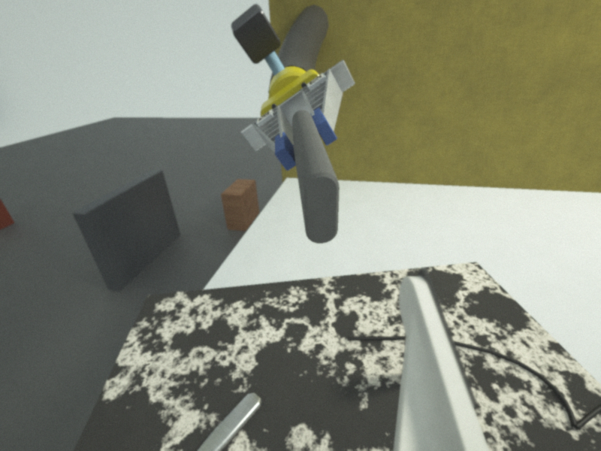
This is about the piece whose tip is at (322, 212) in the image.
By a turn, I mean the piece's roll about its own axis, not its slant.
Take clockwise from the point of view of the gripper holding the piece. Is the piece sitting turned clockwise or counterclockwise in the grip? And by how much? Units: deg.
Counterclockwise, 30.5 degrees
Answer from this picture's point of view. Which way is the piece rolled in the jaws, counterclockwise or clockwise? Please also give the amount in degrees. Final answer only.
Clockwise, 30.5 degrees
